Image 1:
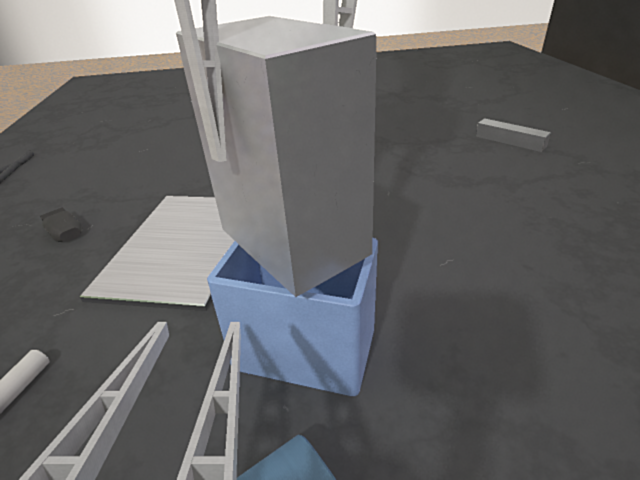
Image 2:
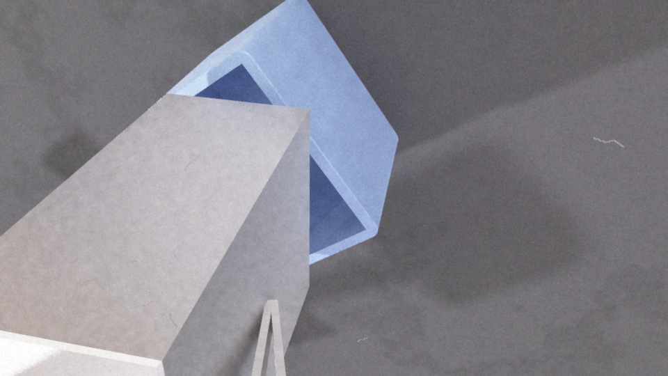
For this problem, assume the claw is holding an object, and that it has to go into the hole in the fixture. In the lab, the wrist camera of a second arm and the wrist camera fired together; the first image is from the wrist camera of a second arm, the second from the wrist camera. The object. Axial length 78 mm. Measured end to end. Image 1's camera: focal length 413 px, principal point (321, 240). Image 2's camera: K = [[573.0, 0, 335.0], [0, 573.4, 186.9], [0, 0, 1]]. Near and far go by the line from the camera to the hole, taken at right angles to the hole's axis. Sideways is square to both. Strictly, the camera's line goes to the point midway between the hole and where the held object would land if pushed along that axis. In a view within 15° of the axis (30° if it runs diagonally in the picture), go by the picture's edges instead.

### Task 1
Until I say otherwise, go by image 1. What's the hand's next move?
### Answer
Turn the object 36° counterclockwise, as seen from its back end. Then slide it straight in.

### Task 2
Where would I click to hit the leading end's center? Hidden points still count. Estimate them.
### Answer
(293, 242)

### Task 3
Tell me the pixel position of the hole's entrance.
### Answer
(295, 258)

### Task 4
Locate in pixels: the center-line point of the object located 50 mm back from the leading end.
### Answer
(278, 122)

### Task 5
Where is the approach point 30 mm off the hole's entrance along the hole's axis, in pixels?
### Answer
(289, 196)

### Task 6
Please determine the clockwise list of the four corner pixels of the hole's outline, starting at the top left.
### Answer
(251, 226), (370, 241), (352, 299), (214, 277)

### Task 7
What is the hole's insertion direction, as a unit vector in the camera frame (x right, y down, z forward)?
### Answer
[0.05, 0.80, 0.59]

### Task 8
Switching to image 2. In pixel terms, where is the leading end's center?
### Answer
(244, 196)

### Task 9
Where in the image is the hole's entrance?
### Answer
(255, 180)

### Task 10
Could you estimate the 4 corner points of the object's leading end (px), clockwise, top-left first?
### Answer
(171, 94), (308, 110), (307, 283), (193, 265)

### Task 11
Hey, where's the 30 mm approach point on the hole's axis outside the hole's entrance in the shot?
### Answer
(216, 246)

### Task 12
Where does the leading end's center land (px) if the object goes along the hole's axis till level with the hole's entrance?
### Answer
(254, 180)

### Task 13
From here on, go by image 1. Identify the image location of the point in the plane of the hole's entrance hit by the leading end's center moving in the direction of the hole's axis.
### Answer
(295, 258)
